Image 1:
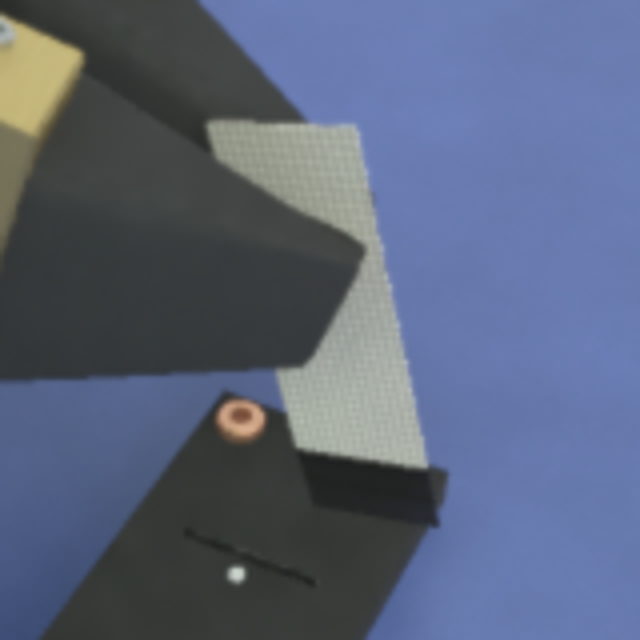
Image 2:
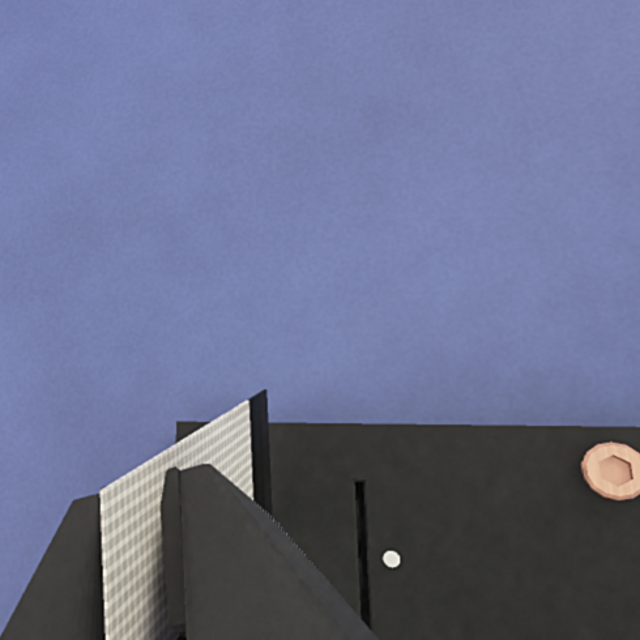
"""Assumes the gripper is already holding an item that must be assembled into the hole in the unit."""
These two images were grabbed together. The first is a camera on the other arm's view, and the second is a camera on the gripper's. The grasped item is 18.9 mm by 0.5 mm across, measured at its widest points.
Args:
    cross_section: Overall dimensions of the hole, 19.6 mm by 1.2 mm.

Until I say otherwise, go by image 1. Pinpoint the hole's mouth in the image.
[249, 556]

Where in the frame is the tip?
[375, 515]

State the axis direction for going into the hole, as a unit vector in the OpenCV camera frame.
[-0.02, 0.64, 0.77]

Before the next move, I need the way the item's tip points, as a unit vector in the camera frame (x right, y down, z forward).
[0.24, 0.73, 0.64]

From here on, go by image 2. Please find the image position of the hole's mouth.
[362, 556]

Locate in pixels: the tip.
[268, 455]

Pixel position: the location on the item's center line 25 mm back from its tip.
[218, 503]

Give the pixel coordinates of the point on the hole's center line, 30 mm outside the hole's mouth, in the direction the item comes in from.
[326, 562]

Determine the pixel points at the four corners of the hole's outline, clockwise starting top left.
[354, 481], [363, 481], [370, 636], [361, 635]

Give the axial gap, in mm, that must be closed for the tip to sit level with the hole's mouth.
2.9 mm

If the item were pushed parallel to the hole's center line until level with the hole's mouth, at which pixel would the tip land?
[272, 457]

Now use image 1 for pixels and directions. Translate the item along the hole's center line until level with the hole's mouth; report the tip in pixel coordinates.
[373, 530]

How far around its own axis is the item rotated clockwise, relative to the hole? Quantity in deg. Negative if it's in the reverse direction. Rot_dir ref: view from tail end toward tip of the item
2.2

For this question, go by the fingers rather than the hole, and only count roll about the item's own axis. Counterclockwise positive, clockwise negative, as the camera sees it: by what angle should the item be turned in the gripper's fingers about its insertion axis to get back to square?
18.9°

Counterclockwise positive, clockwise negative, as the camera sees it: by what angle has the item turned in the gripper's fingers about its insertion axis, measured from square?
-18.9°

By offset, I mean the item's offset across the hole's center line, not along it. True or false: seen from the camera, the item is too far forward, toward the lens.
False

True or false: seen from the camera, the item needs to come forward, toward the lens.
True

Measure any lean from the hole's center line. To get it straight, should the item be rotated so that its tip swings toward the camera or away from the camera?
Away from the camera

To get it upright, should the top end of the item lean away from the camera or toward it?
toward

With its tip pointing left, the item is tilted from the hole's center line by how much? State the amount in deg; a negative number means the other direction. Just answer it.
-15.4

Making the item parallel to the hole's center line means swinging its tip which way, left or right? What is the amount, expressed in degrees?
15.4° left

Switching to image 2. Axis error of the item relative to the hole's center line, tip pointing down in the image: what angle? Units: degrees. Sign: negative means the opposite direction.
-17.0
